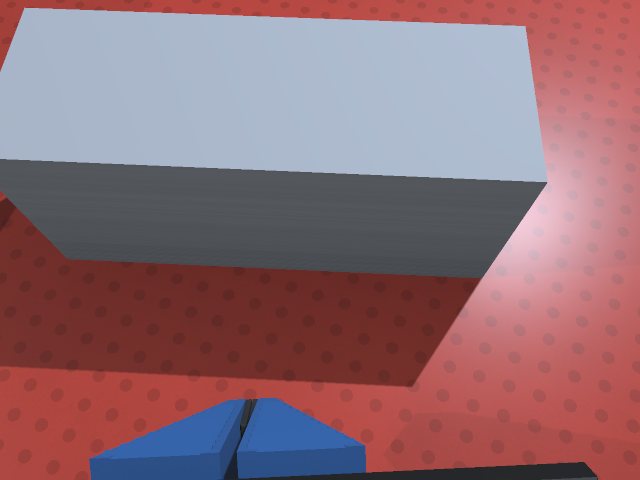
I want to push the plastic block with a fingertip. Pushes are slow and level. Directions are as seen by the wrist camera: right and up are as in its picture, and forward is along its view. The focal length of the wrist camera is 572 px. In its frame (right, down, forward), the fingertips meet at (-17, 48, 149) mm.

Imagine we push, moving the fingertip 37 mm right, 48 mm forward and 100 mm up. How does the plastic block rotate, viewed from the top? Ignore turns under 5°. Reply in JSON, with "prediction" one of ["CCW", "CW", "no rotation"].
{"prediction": "CCW"}

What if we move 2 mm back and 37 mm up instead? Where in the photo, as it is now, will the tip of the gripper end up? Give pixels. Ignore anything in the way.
(252, 282)

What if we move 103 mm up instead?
(253, 27)

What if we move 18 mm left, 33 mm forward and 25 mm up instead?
(207, 310)
